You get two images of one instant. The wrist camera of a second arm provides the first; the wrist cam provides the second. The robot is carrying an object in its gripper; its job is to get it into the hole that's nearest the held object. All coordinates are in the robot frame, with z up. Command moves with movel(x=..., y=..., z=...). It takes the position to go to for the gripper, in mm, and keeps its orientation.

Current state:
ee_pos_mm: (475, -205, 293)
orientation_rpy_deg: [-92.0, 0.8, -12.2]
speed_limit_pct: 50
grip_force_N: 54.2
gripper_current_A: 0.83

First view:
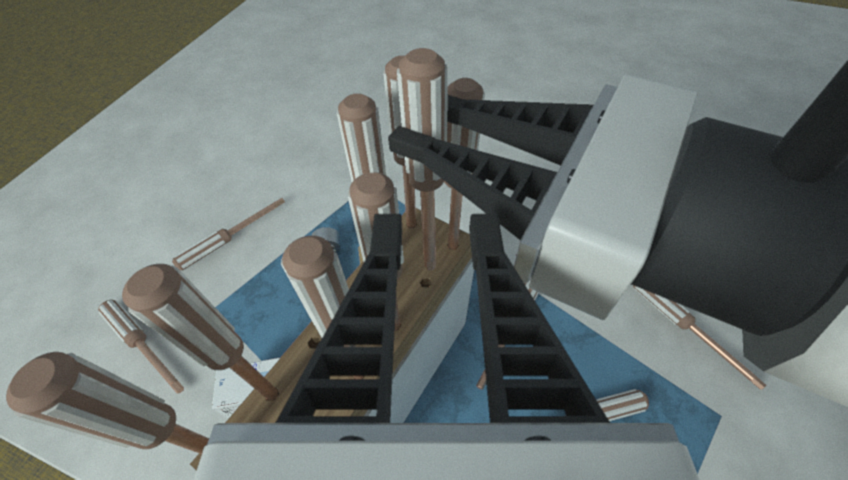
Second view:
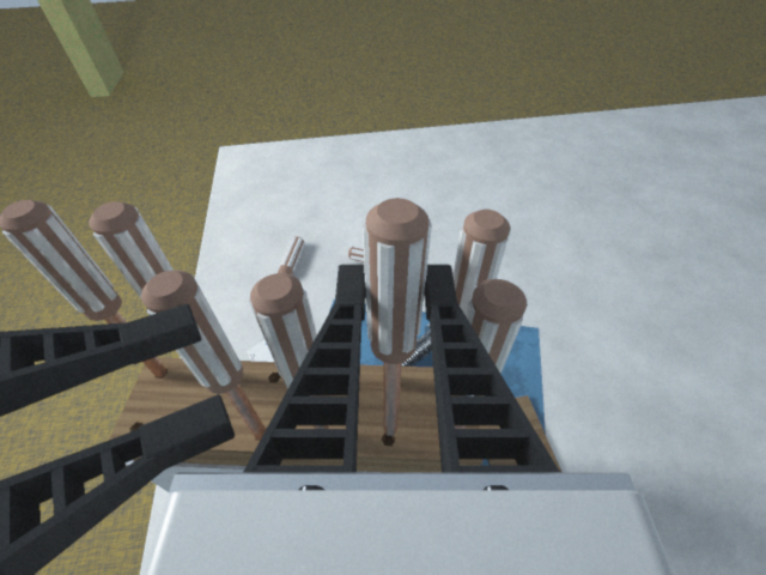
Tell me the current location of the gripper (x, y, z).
(475, -205, 293)
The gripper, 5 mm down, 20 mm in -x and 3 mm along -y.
movel(x=455, y=-208, z=288)
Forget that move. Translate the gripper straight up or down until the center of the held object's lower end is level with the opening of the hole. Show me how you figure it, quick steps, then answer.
Now at (475, -205, 293)
Move by (0, 0, -21)
x: 475 + 0 = 475
y: -205 + 0 = -205
z: 293 - 21 = 272
So: movel(x=475, y=-205, z=272)
